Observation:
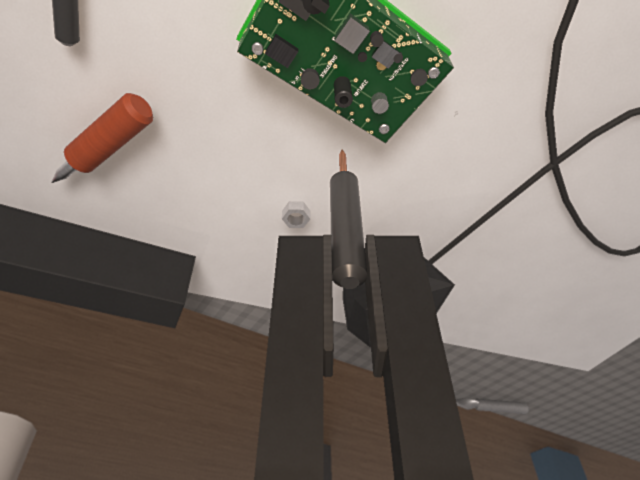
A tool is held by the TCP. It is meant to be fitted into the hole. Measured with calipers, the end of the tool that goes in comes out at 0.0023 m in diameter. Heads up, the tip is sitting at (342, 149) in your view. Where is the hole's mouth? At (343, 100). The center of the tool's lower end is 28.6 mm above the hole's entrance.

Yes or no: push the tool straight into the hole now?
No. Move the tool 2.2 mm right and 1.5 mm toward the camera. Then slide it straight in.
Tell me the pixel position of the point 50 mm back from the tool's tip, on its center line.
(348, 262)
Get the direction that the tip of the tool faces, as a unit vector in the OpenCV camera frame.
[0.00, -0.69, 0.73]
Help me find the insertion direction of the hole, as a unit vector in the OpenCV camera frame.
[-0.02, -0.71, 0.71]
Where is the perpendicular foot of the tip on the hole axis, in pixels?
(348, 144)
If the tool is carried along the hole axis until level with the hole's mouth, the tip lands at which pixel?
(338, 104)
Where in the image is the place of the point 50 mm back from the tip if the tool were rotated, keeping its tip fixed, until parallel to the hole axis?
(352, 266)
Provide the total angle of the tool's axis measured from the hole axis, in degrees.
2.0 deg
